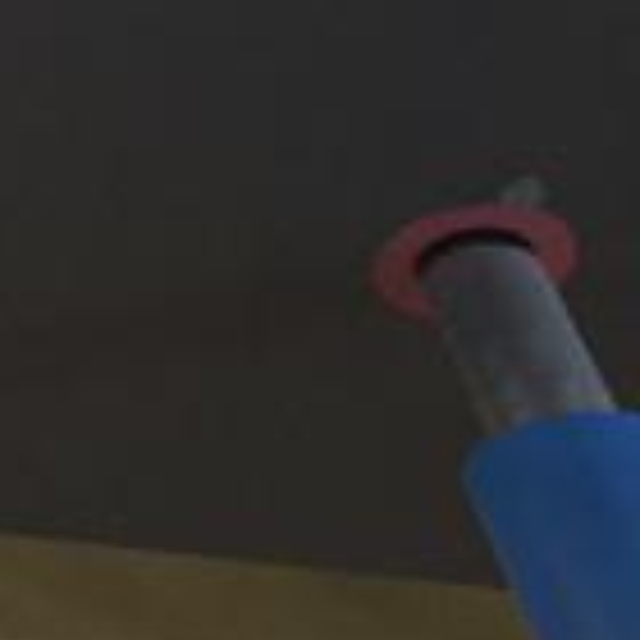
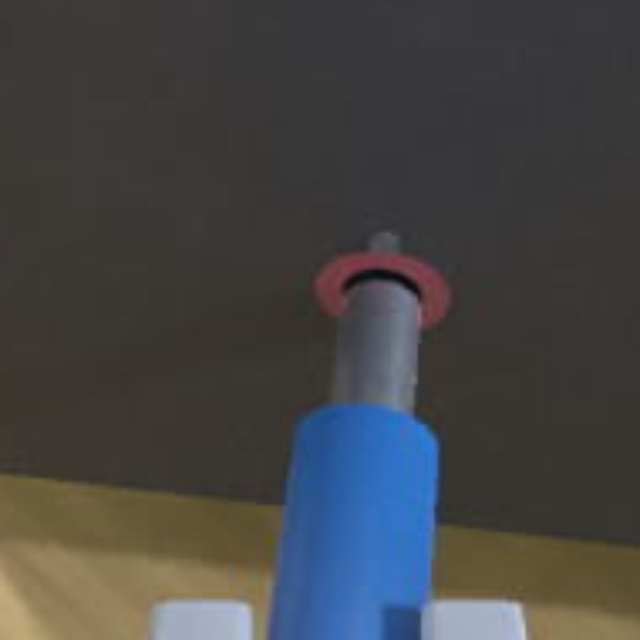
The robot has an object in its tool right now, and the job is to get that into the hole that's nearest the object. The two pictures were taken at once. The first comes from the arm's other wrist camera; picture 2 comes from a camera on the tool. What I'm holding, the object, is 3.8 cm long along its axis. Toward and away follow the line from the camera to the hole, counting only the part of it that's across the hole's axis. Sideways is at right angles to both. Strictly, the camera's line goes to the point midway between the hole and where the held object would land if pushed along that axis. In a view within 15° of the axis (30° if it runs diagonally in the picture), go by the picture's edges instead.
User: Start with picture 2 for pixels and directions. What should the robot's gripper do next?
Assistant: It's lined up and straight, so slide it straight in.
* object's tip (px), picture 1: (475, 265)
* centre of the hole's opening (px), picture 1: (473, 261)
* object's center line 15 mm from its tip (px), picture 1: (613, 548)
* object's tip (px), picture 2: (382, 296)
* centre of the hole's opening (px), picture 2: (382, 293)
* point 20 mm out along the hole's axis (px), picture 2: (351, 581)
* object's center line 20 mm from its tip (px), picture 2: (351, 588)
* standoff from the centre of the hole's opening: 0 mm
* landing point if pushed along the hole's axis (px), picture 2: (382, 294)
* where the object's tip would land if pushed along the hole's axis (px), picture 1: (473, 262)
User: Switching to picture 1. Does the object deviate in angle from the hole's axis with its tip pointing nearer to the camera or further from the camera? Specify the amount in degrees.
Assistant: nearer, 1°
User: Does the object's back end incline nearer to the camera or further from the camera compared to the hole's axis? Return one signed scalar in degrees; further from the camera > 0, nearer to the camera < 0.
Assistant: 1
